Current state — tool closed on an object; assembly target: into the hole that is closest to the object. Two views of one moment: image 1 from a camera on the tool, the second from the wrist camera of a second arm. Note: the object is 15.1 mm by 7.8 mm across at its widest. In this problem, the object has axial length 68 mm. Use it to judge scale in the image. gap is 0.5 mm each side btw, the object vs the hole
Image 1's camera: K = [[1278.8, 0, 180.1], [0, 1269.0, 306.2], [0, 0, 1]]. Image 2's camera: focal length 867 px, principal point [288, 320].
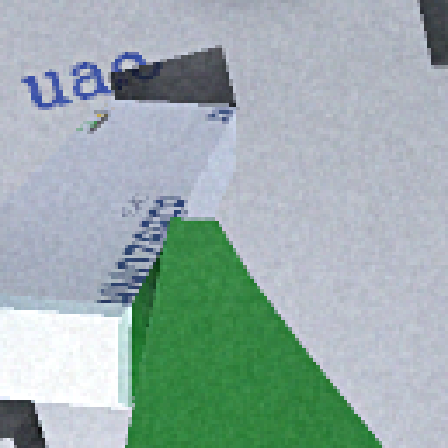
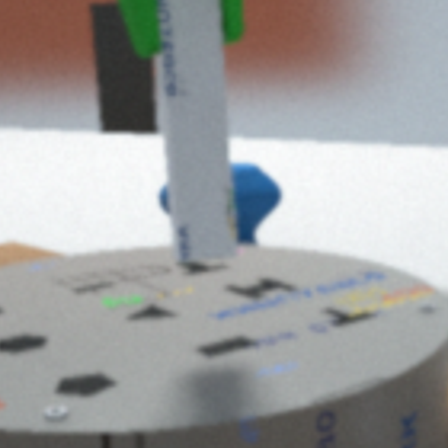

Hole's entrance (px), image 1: [172, 91]
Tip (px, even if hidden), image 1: [172, 134]
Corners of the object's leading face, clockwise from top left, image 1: [115, 104], [231, 110], [228, 163], [115, 156]
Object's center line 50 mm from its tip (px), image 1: [78, 268]
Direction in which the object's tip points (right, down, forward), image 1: [0.15, -0.35, 0.93]
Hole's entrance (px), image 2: [226, 346]
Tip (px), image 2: [205, 258]
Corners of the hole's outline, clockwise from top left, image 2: [191, 349], [241, 335], [260, 343], [210, 357]
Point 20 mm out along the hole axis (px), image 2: [223, 273]
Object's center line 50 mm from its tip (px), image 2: [189, 57]
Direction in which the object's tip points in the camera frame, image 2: [0.06, 0.97, 0.23]
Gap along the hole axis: 24.0 mm
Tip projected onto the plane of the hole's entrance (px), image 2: [210, 345]
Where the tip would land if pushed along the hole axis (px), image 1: [199, 110]

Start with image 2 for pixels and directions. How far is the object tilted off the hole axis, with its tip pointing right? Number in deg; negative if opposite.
1.6

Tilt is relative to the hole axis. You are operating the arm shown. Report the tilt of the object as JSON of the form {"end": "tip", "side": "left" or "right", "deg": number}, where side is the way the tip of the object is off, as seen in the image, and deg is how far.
{"end": "tip", "side": "right", "deg": 1.6}

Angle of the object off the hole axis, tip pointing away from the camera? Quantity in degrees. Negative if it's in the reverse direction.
-4.9

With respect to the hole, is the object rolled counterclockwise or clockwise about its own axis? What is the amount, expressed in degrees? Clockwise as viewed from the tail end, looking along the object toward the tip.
Clockwise, 16.4°

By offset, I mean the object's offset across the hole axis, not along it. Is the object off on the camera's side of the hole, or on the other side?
the other side

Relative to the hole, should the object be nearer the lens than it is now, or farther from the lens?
Nearer
